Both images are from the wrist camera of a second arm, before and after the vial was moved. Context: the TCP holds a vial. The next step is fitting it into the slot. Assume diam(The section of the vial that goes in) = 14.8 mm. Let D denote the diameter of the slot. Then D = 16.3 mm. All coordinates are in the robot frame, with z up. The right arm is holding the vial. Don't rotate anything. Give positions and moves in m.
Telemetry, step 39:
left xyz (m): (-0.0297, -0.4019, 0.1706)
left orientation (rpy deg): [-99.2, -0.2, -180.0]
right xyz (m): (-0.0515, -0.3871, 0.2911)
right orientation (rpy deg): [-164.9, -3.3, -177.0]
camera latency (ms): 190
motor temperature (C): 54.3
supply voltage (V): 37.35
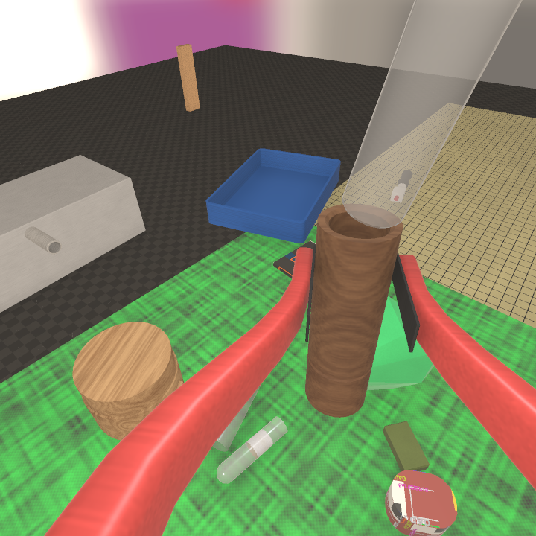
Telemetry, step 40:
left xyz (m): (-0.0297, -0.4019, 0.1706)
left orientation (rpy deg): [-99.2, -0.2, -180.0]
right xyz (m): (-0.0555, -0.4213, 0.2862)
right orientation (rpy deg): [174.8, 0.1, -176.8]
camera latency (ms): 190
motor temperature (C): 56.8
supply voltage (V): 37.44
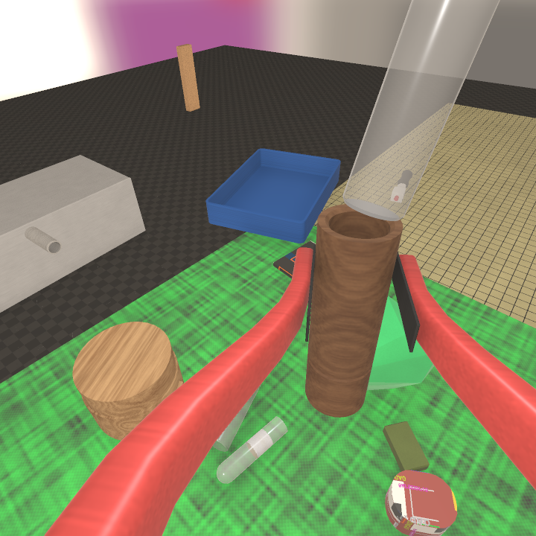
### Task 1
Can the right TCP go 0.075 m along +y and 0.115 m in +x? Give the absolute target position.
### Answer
(0.0595, -0.3463, 0.2862)
